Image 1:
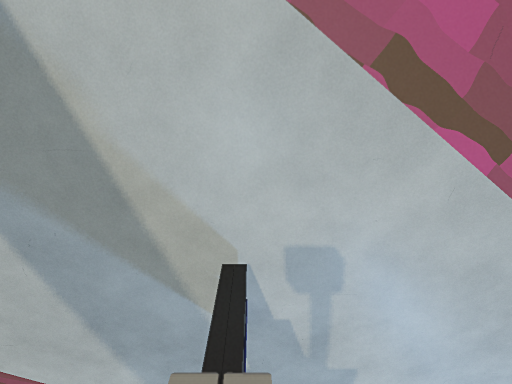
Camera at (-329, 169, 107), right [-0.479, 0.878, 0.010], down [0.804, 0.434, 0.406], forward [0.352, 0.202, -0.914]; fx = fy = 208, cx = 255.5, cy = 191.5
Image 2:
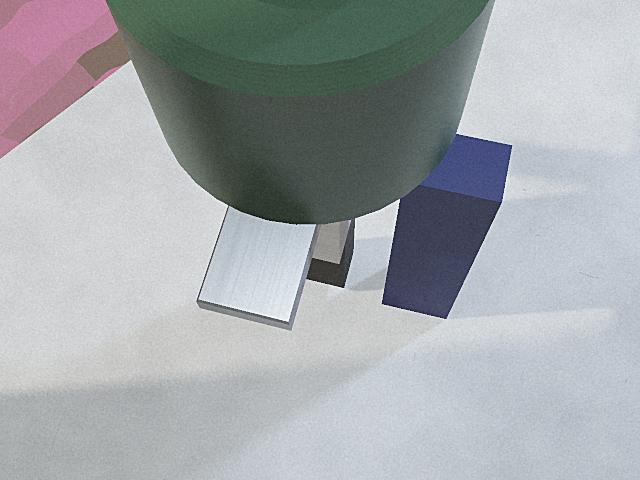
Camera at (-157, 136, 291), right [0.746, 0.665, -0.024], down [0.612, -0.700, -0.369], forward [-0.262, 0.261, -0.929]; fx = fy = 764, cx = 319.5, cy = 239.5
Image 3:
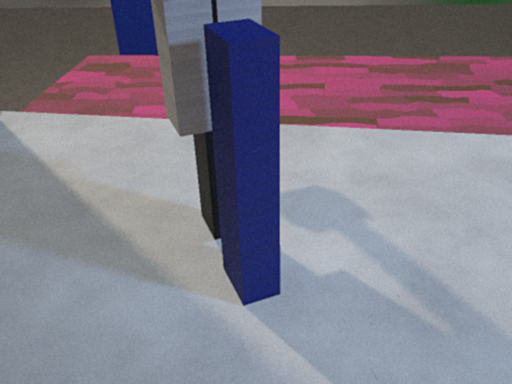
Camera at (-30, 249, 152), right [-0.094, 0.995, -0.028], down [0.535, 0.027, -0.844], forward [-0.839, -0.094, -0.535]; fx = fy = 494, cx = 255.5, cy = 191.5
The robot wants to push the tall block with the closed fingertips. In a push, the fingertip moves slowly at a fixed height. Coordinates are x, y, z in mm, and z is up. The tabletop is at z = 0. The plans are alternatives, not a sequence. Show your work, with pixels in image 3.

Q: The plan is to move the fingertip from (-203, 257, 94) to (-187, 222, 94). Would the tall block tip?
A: Center of mass: (246, 174)
Path: (330, 70) to (227, 85)
The push is 94 mm up, and the edge of the base is 10 mm past the center of mass.
Tipping takes table friction over about 0.1, and most tables have more.
Answer: Yes.

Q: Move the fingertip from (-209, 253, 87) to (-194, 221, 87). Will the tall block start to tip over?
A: Center of mass: (246, 174)
Path: (318, 84) to (226, 99)
The push is 87 mm up, and the edge of the base is 9 mm past the center of mass.
Tipping takes table friction over about 0.1, and most tables have more.
Answer: Yes
